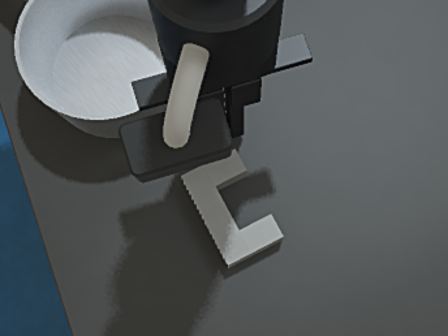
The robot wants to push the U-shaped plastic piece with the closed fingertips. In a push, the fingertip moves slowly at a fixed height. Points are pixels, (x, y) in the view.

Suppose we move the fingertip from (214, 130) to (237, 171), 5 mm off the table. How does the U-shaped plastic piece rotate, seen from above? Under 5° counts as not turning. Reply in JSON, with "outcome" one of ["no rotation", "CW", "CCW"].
{"outcome": "CW"}
